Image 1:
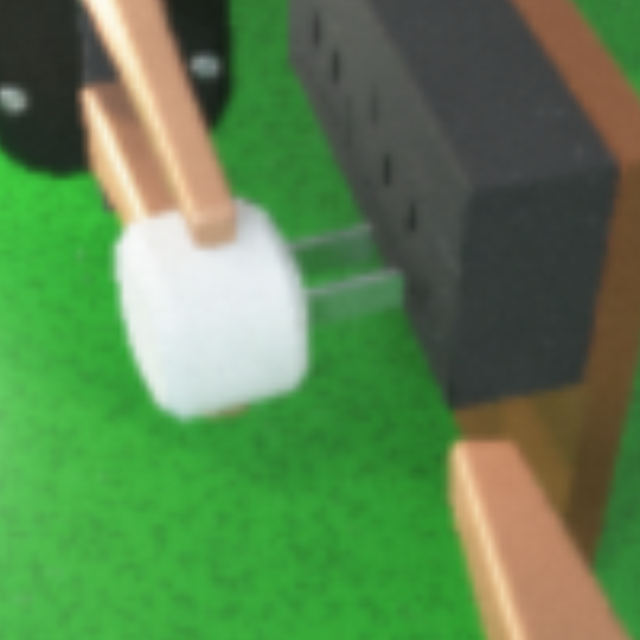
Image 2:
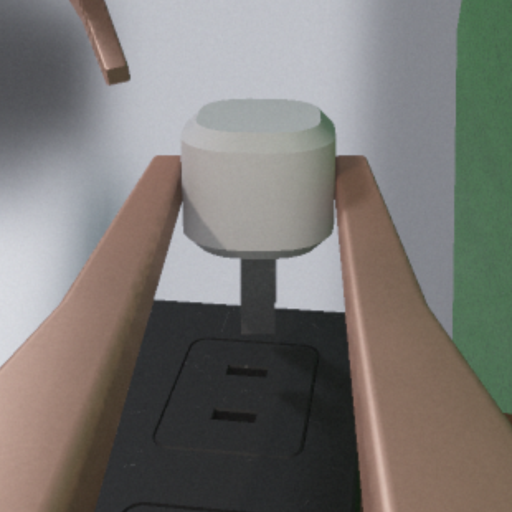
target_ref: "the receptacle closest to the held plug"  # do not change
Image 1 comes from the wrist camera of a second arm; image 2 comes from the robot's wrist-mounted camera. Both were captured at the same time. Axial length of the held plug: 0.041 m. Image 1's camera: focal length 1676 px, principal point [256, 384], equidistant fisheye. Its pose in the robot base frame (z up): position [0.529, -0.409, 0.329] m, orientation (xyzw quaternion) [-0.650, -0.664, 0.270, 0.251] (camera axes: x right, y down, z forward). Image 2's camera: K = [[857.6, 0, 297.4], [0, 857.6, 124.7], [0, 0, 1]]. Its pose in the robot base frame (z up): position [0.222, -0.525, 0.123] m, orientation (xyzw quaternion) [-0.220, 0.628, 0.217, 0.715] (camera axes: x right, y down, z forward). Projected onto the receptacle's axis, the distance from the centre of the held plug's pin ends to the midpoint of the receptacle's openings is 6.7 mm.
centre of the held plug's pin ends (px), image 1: [386, 263]
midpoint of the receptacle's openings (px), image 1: [399, 196]
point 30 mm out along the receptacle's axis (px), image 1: [223, 228]
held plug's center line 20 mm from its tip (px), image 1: [268, 293]
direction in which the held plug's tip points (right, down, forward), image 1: [0.94, -0.25, 0.21]
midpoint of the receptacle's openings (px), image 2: [241, 392]
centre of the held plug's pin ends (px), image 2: [259, 317]
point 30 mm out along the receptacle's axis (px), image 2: [237, 244]
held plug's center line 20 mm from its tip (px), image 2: [259, 221]
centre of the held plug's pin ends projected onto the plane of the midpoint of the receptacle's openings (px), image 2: [259, 347]
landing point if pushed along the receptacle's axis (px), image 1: [426, 256]
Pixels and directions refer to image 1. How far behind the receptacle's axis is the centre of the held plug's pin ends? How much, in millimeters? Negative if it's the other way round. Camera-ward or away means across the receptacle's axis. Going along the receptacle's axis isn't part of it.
-9.7
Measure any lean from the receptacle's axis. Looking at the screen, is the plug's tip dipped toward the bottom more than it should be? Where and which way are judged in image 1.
No
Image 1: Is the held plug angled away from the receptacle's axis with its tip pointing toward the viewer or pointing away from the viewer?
away
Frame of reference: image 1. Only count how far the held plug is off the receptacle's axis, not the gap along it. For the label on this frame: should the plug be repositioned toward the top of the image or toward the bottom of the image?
Top
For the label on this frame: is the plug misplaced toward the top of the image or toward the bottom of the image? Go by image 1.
Bottom
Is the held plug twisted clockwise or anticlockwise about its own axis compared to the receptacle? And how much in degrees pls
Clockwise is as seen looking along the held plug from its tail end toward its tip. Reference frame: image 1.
anticlockwise, 7°
